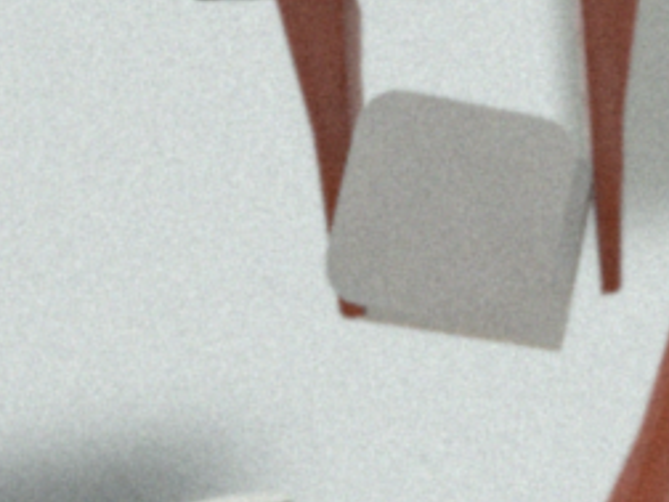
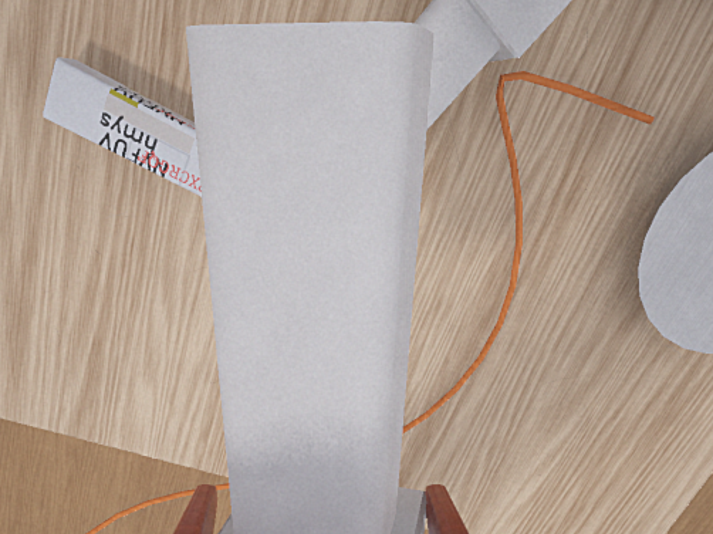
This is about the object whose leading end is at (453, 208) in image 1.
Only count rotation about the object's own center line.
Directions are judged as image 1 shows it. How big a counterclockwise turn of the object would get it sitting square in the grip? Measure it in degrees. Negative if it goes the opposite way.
+15

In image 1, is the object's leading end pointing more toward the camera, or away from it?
Toward

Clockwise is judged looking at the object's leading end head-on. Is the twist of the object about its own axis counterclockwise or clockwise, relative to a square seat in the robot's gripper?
Clockwise
